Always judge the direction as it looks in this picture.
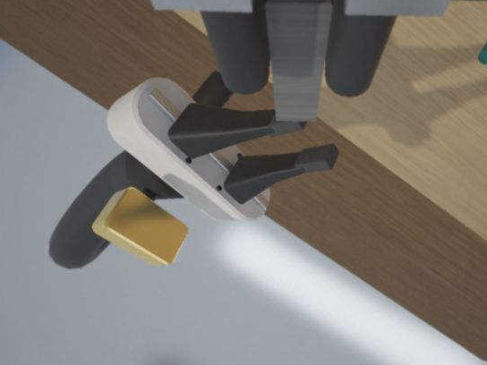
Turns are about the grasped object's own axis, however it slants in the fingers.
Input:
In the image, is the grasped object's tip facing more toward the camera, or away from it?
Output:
Away
